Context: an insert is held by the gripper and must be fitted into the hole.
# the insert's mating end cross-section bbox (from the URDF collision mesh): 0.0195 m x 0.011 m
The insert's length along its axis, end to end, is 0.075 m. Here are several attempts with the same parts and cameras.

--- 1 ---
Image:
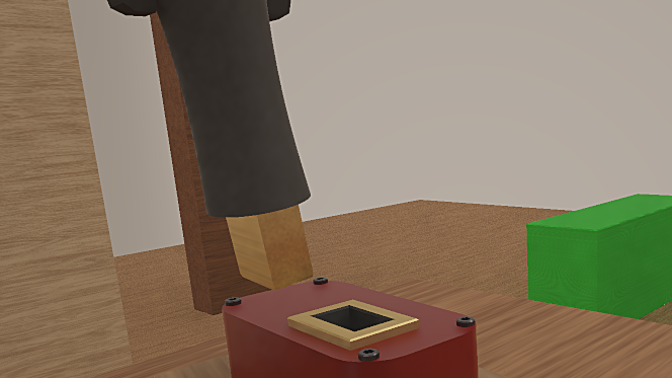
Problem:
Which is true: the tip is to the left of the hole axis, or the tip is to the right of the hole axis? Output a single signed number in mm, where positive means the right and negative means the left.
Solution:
-17.9
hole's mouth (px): (351, 317)
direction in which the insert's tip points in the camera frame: [0.12, 0.93, 0.34]
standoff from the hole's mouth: 12.1 mm

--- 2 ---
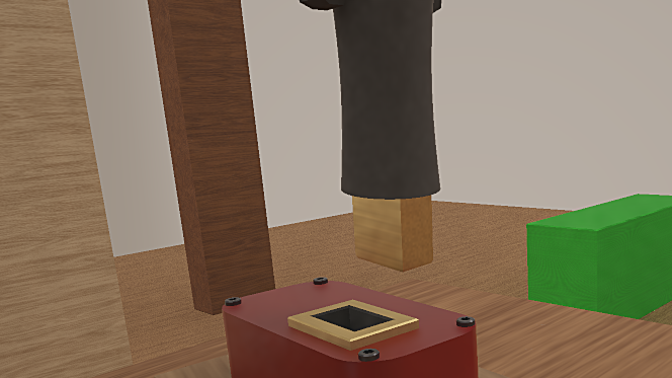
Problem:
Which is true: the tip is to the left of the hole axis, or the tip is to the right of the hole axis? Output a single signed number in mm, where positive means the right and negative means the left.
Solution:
12.5
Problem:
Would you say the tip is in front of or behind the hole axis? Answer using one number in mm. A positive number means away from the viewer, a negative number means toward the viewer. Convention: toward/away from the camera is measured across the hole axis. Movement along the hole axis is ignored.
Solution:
8.0
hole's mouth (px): (351, 317)
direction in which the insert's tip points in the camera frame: [0.01, 0.95, 0.32]
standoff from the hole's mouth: 12.7 mm

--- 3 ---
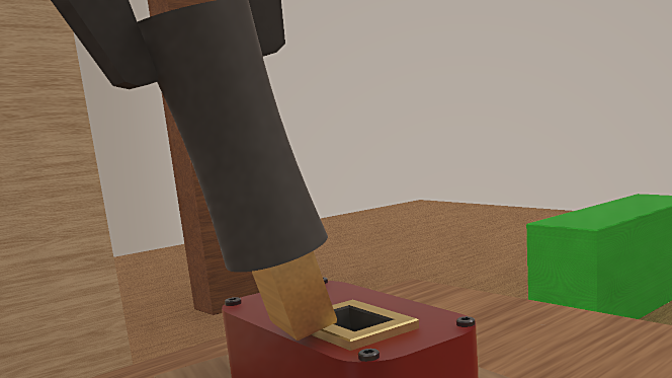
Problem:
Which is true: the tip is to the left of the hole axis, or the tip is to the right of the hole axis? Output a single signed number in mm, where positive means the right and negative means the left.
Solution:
-12.2
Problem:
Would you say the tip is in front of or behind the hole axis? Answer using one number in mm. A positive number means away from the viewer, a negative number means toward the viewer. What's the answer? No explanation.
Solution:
-4.7
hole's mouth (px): (351, 317)
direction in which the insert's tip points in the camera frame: [0.24, 0.91, 0.34]
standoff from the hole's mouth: 1.4 mm

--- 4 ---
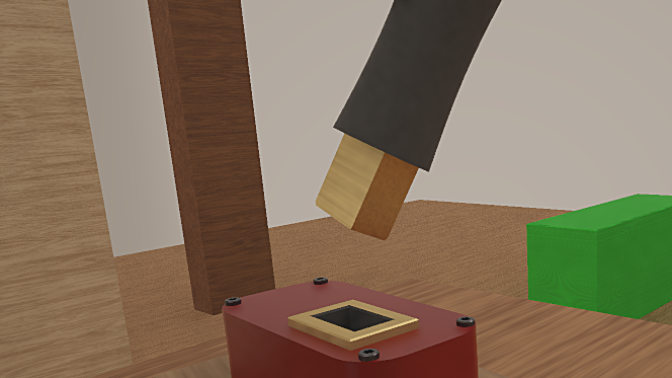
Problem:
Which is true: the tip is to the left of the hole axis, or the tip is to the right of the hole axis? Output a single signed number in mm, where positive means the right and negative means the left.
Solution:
1.6
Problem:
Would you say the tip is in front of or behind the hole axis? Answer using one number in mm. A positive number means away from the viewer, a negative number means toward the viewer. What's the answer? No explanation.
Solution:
-2.5
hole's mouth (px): (351, 317)
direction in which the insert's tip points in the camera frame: [-0.42, 0.90, 0.13]
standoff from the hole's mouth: 25.7 mm

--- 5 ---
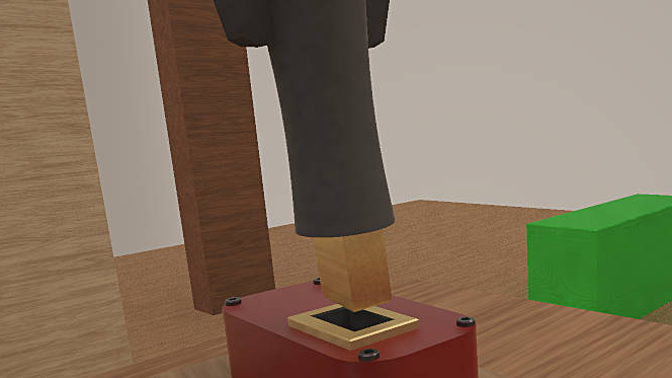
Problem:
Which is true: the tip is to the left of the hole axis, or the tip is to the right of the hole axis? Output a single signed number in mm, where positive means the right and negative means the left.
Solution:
1.7
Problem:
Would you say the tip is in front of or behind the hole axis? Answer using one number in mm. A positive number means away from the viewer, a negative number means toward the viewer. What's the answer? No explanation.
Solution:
0.6
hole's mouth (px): (351, 317)
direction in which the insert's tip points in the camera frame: [0.10, 0.96, 0.28]
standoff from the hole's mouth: 4.7 mm

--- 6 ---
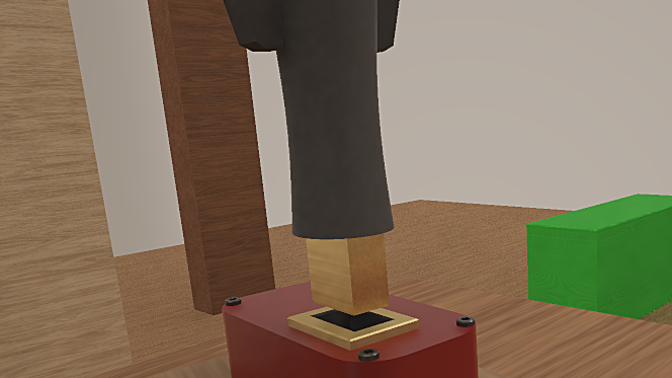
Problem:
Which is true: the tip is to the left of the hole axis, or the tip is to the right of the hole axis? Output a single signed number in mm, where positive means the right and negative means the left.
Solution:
0.0
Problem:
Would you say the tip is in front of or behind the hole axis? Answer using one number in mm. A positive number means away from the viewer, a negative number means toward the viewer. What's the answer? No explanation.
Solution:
0.0
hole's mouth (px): (351, 317)
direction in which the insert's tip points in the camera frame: [0.05, 0.97, 0.24]
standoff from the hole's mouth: 3.7 mm

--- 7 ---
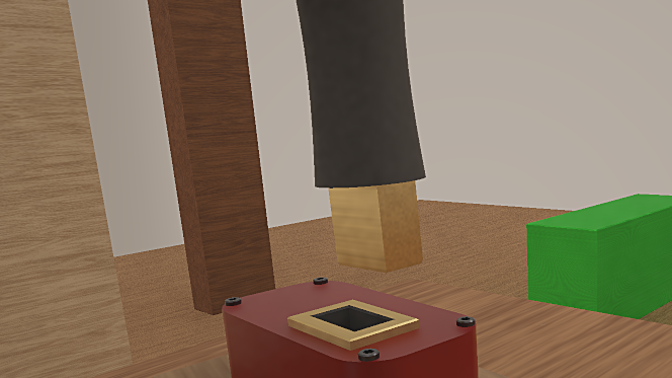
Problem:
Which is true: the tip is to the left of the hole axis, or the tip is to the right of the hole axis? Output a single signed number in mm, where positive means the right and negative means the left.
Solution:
8.2
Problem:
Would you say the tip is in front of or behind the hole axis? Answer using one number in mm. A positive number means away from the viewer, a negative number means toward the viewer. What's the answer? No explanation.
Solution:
-13.4
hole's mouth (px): (351, 317)
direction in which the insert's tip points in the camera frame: [0.08, 0.97, 0.23]
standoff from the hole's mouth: 16.8 mm
